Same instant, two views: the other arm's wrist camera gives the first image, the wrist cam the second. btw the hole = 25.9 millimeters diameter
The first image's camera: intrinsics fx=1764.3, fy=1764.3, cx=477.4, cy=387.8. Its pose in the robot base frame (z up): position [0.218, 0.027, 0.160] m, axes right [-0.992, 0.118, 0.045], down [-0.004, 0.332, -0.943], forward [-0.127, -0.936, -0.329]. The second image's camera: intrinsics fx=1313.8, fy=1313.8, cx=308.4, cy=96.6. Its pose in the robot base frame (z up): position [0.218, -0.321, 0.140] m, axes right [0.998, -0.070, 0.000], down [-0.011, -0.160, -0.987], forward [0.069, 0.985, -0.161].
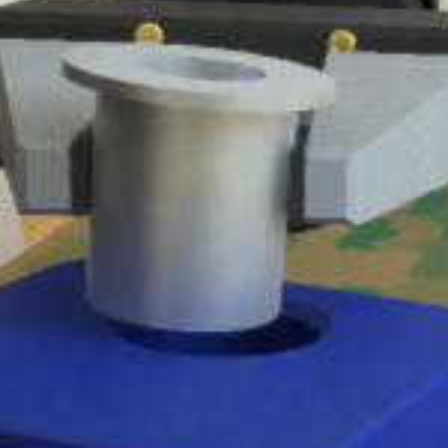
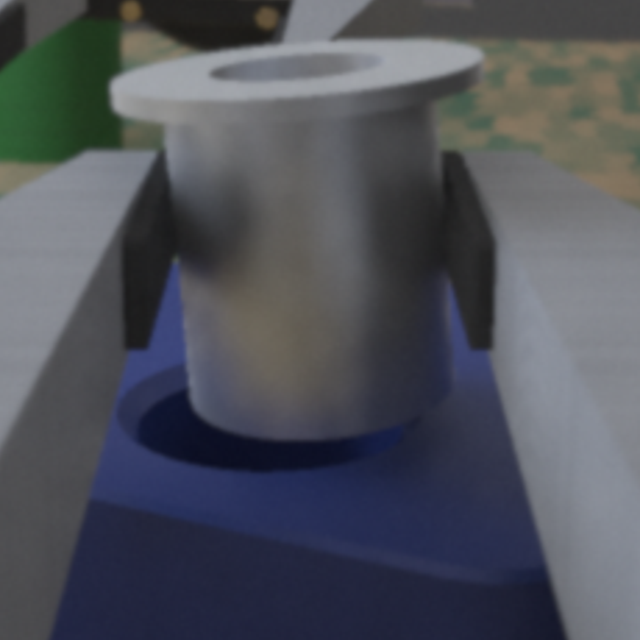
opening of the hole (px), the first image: (221, 322)
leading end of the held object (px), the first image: (183, 301)
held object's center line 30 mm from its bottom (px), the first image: (199, 76)
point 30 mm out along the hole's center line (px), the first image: (221, 97)
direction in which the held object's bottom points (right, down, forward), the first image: [-0.12, 0.94, 0.32]
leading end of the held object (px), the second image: (322, 383)
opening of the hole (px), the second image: (270, 405)
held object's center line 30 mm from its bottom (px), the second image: (297, 77)
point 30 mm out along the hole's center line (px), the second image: (268, 101)
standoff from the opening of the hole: 2.5 mm
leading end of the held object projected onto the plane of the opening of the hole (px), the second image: (322, 408)
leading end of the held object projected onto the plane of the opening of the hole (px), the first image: (183, 319)

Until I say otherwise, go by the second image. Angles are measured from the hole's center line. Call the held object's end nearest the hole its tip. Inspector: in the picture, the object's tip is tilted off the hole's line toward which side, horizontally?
Right

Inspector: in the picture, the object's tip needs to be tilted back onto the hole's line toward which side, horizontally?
Left

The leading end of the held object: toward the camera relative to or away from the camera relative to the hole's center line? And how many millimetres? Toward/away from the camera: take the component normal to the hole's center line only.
toward, 0.8 mm

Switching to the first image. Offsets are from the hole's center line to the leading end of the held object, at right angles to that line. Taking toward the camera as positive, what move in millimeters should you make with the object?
1.2 mm
